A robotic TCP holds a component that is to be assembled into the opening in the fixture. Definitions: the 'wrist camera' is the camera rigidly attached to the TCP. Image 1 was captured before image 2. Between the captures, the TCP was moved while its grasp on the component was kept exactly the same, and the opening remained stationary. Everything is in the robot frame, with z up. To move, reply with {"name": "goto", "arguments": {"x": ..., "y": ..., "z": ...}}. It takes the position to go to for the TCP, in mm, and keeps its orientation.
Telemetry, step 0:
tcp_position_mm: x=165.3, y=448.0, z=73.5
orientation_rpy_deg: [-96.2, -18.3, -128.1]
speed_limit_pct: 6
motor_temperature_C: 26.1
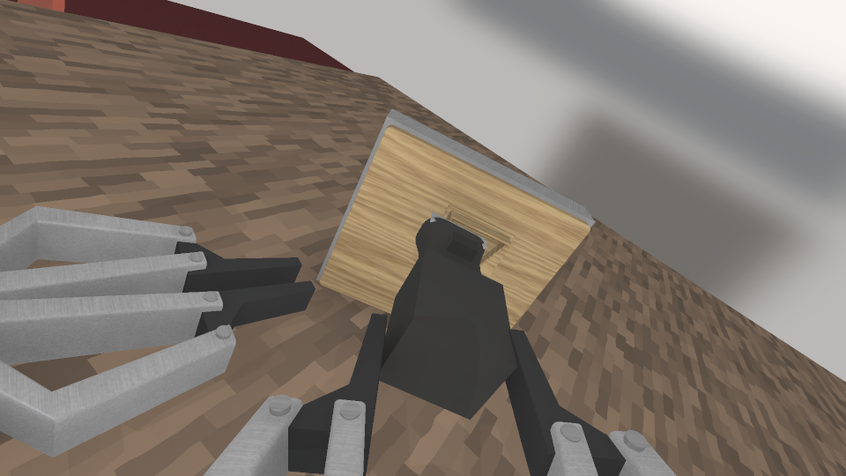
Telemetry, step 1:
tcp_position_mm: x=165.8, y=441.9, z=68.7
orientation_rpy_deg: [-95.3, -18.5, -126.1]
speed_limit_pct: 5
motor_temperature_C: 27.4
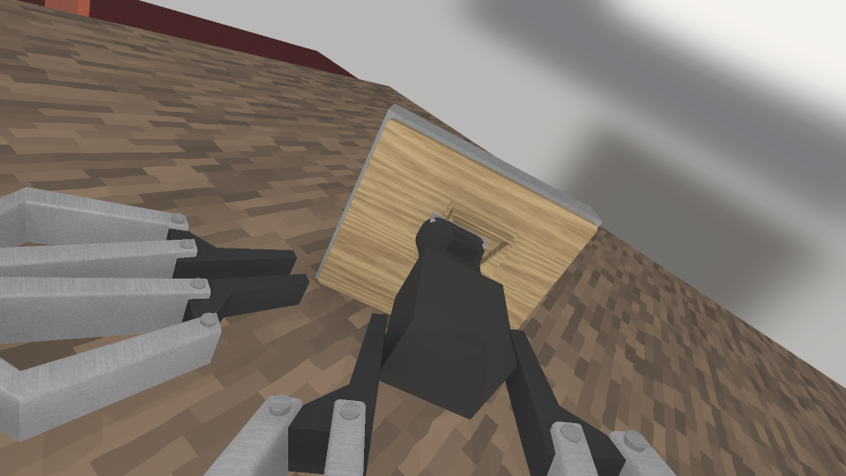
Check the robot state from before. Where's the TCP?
x=165.8, y=441.9, z=68.7
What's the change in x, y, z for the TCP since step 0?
x=0.5, y=-6.1, z=-4.8
